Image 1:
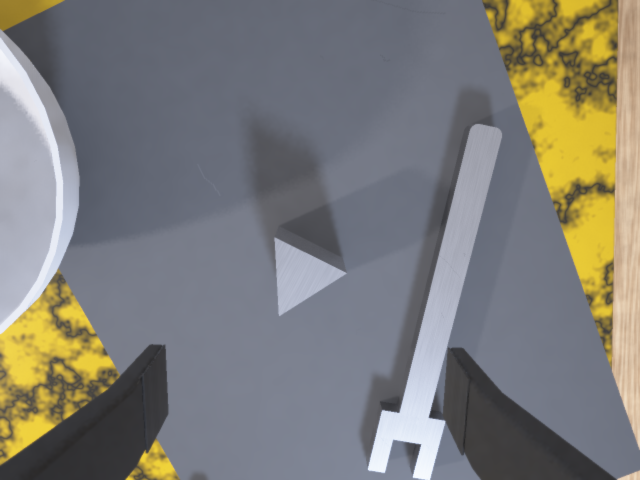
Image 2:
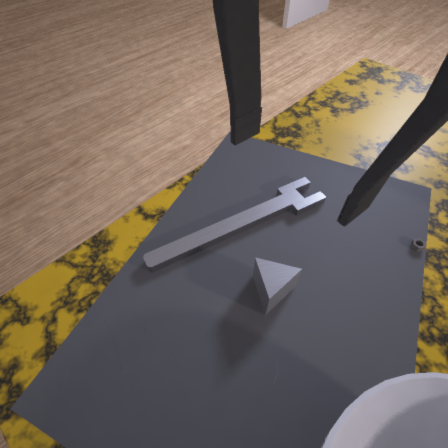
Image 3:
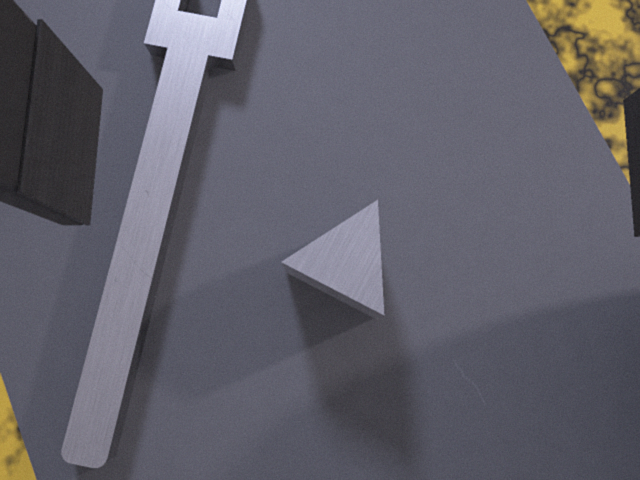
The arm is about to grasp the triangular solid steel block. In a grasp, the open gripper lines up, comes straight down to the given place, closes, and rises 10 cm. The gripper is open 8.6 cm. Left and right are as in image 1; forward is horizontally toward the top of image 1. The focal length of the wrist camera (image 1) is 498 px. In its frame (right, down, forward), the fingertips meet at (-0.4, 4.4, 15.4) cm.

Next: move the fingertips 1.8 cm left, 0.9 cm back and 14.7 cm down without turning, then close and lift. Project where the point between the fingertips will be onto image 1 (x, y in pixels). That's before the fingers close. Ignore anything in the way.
(279, 277)

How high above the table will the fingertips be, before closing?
1.6 cm

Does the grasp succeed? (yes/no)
yes
